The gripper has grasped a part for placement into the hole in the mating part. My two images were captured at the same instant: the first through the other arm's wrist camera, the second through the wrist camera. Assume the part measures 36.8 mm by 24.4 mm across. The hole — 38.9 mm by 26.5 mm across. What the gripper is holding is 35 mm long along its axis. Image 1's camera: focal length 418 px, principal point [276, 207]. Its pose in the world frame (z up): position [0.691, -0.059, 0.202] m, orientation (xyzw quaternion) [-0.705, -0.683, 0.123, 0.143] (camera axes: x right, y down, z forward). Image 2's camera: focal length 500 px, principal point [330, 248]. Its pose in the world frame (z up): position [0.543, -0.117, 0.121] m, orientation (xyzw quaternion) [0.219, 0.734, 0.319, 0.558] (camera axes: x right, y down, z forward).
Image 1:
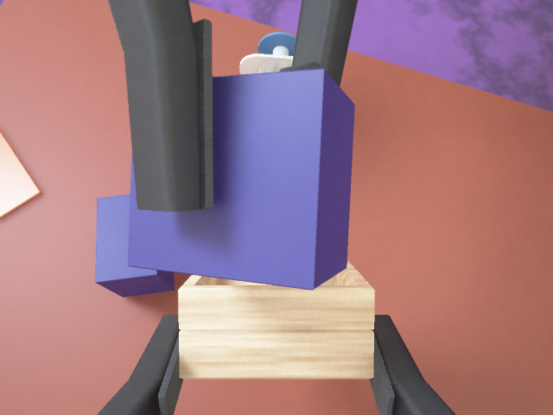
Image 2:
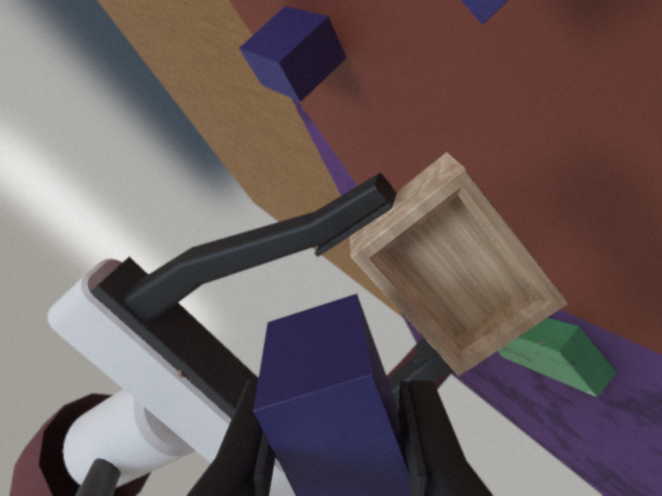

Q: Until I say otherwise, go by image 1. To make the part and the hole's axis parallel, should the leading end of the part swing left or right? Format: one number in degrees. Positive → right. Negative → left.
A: 3
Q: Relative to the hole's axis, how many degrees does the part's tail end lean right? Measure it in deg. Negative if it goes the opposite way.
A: 3
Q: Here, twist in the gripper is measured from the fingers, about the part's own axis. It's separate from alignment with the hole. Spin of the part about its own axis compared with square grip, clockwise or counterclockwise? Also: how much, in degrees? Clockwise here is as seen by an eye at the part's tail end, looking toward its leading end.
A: counterclockwise, 18°
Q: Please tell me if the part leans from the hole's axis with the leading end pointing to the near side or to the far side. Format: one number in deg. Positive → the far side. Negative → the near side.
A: -2
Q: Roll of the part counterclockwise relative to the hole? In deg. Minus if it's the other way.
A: -22
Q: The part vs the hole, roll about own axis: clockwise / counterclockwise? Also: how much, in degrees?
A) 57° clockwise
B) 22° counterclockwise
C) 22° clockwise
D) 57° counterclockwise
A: C
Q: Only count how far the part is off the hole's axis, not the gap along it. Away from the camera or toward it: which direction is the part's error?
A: Toward the camera.
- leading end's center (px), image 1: [243, 267]
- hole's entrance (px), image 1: [276, 272]
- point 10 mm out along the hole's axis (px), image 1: [276, 239]
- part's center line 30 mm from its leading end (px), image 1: [249, 117]
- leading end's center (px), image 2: [334, 364]
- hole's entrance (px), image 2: [461, 280]
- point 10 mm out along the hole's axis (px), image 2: [470, 296]
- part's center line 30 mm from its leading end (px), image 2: [341, 445]
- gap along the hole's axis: 9.6 mm
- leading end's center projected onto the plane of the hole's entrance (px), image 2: [335, 345]
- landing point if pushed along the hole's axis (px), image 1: [243, 314]
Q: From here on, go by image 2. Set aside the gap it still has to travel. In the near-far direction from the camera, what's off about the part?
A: It's too far from the camera.
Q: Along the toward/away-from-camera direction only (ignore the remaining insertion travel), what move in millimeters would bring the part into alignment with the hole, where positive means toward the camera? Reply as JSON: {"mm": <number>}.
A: {"mm": 12.0}
